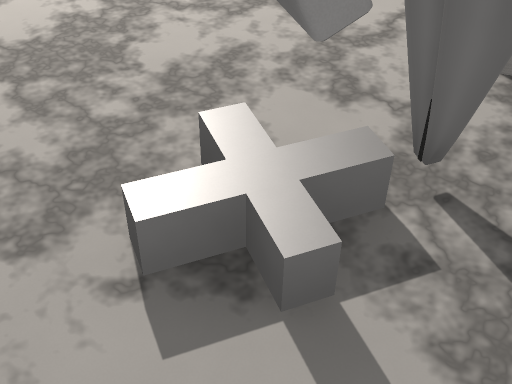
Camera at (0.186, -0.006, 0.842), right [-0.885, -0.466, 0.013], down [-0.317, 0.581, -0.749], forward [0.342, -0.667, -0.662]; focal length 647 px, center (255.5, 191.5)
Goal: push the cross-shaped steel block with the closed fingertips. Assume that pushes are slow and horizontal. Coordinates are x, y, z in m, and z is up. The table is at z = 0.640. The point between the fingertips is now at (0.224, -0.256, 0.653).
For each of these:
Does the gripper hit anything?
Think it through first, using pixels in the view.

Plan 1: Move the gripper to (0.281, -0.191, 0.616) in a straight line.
Path of the gripper's tip: (426, 158) to (254, 259)
Height above the table: 0.013 m to -0.024 m
After 0.022 m, a finger hits the cross-shaped steel block at (374, 134).
Answer: Yes.
